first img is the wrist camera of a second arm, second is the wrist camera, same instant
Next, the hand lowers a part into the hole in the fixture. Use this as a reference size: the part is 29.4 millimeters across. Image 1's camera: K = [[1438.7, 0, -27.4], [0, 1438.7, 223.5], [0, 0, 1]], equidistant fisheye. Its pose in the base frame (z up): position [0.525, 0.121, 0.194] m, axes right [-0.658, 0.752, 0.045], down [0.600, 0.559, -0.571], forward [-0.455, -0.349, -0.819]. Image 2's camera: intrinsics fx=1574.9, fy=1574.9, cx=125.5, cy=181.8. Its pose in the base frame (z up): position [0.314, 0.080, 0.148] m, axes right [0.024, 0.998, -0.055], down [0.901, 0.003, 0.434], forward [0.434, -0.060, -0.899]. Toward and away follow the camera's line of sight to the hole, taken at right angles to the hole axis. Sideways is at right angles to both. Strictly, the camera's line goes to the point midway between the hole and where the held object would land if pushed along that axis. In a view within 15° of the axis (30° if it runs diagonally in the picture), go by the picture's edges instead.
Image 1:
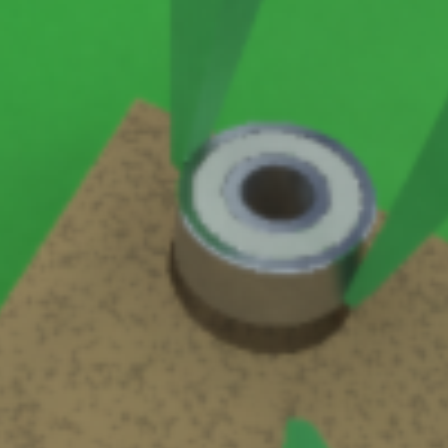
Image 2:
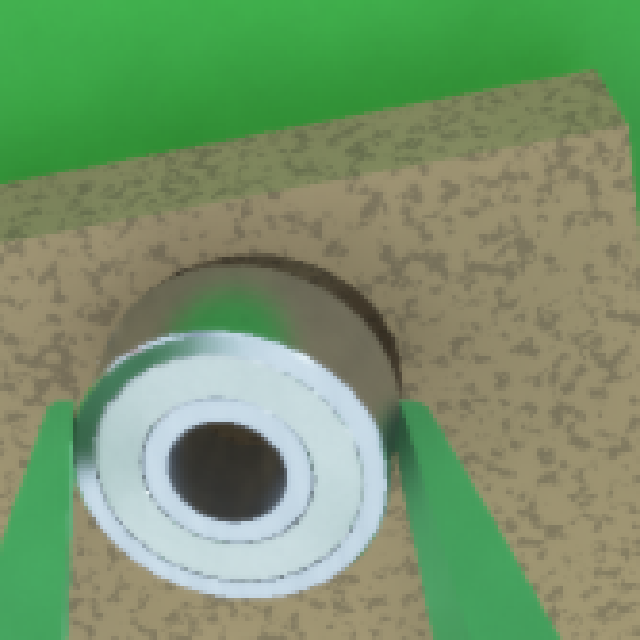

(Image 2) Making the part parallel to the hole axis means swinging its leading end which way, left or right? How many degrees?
Left, 9 degrees
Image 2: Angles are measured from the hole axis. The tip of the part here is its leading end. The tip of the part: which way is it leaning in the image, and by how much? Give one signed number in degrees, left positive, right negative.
-9°
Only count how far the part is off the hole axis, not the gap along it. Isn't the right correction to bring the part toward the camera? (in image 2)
No
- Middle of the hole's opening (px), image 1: (263, 270)
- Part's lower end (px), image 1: (270, 248)
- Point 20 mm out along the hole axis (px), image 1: (293, 193)
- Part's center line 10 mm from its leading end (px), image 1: (276, 203)
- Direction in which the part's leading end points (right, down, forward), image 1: [0.08, 0.65, 0.75]
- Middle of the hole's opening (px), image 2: (252, 384)
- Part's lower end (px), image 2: (247, 397)
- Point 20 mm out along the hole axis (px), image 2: (256, 508)
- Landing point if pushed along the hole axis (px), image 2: (246, 374)
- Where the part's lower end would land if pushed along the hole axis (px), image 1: (264, 263)
